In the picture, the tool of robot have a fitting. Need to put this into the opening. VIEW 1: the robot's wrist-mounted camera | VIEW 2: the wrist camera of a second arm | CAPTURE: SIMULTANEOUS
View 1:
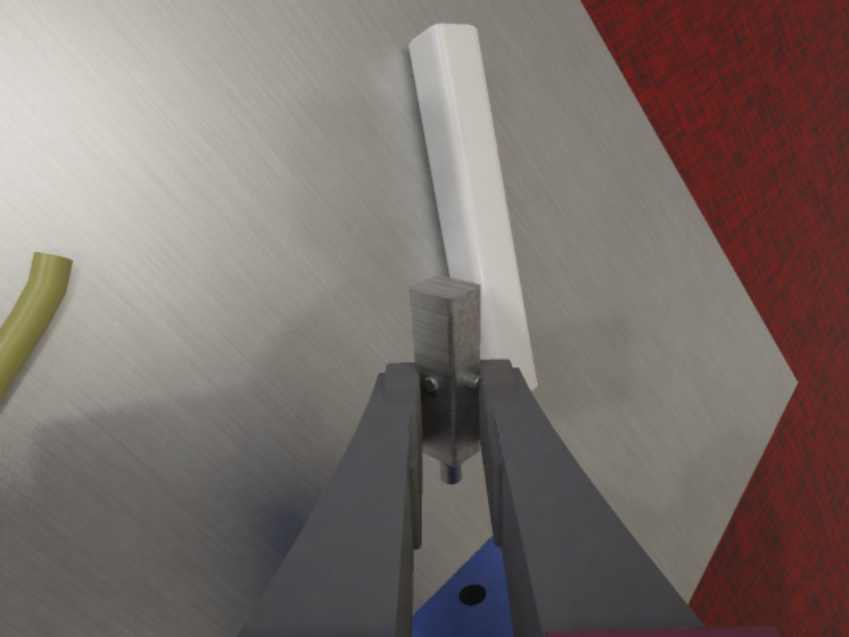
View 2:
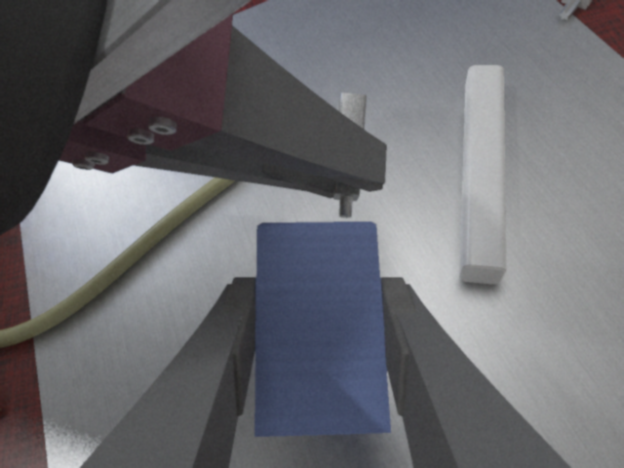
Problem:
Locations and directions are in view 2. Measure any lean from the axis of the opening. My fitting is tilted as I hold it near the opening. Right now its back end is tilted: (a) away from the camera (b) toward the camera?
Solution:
b
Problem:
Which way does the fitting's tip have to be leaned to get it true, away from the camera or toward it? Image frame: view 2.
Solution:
Toward
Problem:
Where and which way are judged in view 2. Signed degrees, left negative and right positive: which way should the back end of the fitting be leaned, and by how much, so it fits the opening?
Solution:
-6°
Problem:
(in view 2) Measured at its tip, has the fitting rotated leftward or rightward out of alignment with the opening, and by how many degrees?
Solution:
Leftward, 6°
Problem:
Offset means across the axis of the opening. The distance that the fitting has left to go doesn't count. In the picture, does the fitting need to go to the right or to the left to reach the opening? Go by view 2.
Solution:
It needs to go to the left.
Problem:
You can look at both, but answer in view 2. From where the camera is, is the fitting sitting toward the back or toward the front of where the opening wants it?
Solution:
back
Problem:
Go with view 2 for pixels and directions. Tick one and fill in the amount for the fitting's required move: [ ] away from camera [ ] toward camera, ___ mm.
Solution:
Toward camera, 13.0 mm
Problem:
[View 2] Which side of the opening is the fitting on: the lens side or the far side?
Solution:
the far side
